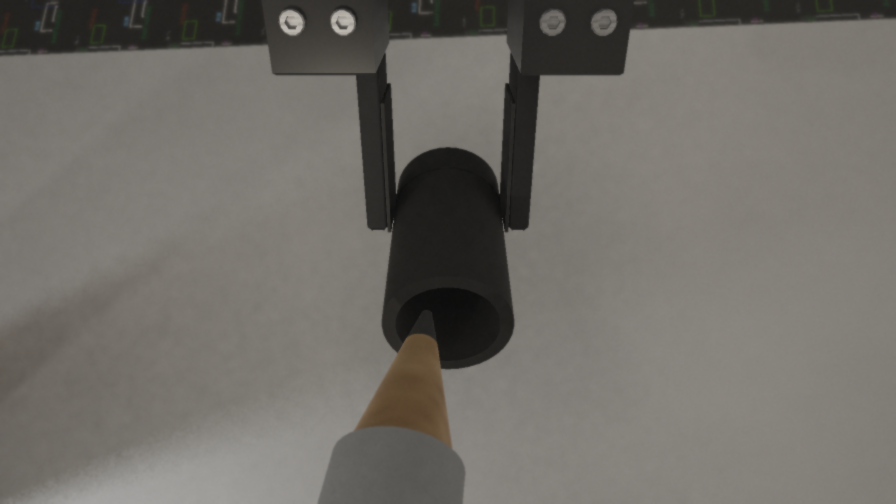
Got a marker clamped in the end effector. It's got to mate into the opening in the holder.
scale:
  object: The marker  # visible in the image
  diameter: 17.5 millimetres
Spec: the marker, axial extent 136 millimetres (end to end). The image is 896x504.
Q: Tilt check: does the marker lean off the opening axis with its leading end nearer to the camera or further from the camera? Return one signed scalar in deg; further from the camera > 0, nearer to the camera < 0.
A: 0
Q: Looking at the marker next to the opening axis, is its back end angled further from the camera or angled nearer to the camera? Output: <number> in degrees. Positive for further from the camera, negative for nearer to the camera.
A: 0
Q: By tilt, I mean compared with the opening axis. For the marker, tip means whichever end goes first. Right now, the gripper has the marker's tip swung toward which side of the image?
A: Right
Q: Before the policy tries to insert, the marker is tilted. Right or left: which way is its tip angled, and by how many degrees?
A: Right, 6 degrees
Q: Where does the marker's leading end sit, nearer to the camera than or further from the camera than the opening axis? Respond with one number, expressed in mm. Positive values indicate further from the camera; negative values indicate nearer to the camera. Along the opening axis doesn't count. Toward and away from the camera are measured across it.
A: -5.0
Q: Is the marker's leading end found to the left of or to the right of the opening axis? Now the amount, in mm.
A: 3.6 mm left
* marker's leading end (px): [426, 313]
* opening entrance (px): [447, 326]
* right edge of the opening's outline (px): [500, 327]
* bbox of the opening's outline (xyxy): [395, 287, 500, 360]
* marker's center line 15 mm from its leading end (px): [413, 386]
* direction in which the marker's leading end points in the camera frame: [0.11, -0.63, 0.77]
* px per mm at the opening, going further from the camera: 4.0
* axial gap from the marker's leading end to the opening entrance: 2.0 mm
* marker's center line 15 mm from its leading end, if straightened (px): [424, 386]
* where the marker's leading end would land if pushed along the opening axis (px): [427, 305]
